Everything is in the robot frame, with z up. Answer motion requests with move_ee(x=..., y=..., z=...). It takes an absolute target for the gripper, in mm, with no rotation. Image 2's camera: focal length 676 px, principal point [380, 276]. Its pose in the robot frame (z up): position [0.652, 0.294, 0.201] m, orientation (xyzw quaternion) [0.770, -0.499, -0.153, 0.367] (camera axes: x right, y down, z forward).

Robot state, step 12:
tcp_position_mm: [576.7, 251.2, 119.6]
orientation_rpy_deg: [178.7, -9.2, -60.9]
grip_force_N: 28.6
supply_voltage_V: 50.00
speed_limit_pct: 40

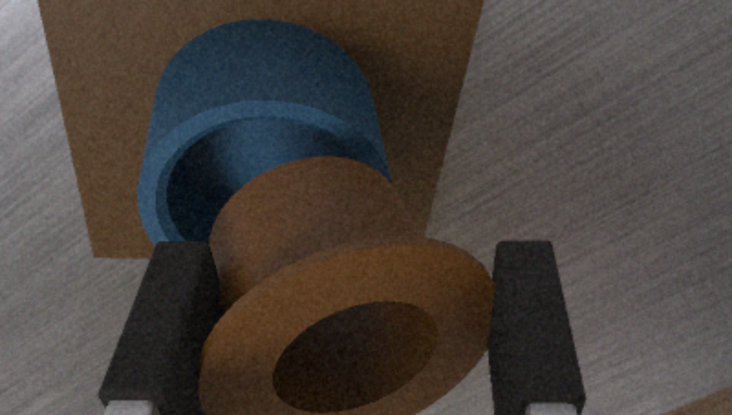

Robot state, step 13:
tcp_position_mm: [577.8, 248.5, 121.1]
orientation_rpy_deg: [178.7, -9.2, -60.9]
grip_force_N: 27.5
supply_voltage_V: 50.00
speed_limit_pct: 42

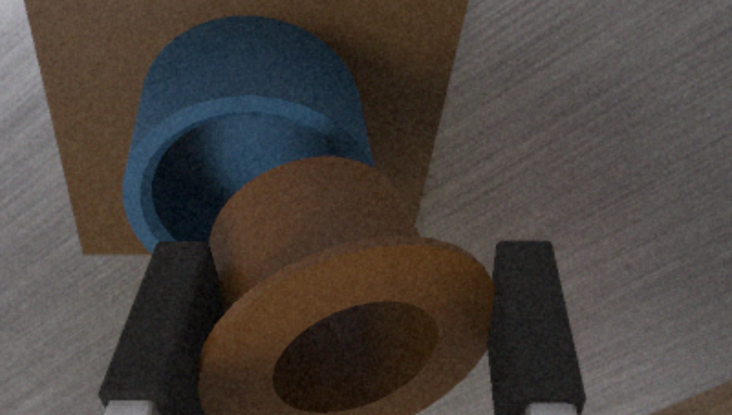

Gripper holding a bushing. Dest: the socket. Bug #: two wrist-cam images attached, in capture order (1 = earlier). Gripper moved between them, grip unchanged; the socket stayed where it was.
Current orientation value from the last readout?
[178.7, -9.2, -60.9]

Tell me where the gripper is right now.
[577.8, 248.5, 121.1]
